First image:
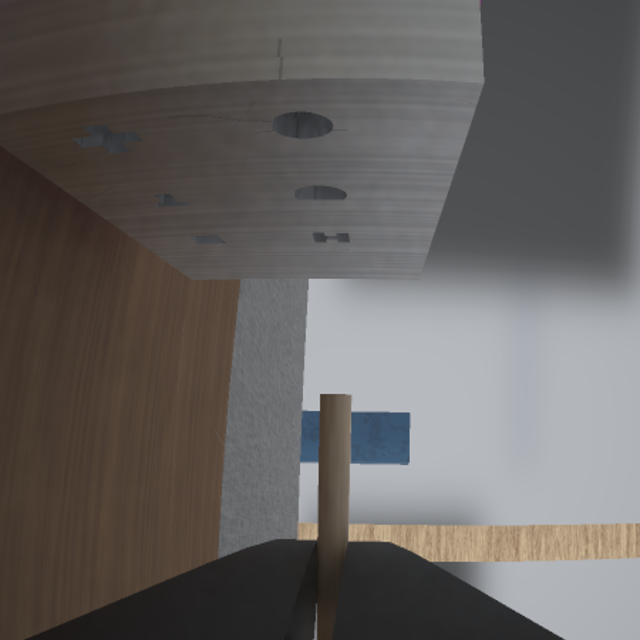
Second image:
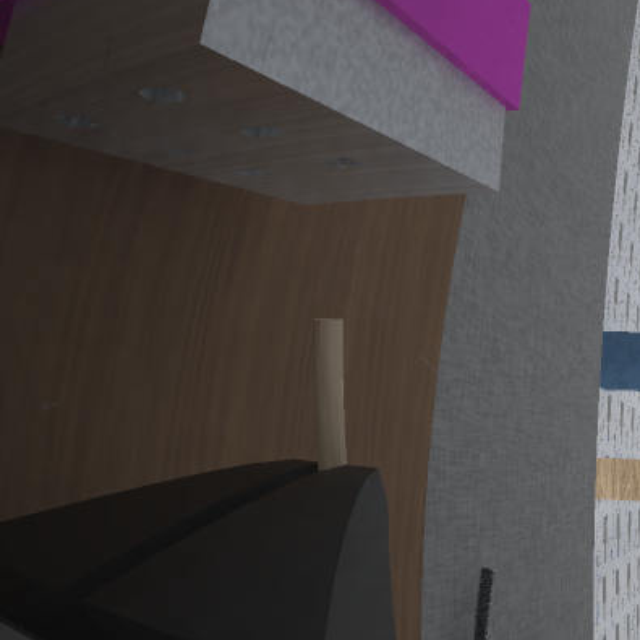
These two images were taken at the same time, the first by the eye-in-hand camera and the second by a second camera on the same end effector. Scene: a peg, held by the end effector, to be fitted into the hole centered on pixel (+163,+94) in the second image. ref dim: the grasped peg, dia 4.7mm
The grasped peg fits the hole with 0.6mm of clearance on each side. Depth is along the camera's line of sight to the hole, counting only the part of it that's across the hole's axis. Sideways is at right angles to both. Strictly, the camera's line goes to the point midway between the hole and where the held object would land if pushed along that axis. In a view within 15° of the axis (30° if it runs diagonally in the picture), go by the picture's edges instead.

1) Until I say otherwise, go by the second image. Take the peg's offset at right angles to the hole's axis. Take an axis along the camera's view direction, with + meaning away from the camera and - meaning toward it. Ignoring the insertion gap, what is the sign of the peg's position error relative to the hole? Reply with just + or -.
+

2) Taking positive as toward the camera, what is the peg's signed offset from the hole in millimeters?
-25.5 mm

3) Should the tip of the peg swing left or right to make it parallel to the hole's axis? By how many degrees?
Right, 0.3°

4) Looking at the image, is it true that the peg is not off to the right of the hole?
No

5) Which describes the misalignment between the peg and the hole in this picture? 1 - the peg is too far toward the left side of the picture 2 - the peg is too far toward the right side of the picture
2
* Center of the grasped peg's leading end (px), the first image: x=336, y=394
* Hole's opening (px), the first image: x=302, y=125
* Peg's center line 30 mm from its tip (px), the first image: x=332, y=592
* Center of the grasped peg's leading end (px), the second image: x=328, y=318
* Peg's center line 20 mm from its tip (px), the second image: x=331, y=451
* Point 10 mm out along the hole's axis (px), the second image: x=150, y=182
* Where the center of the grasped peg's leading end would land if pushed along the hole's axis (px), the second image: x=338, y=157
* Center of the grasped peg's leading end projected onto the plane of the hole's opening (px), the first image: x=340, y=232
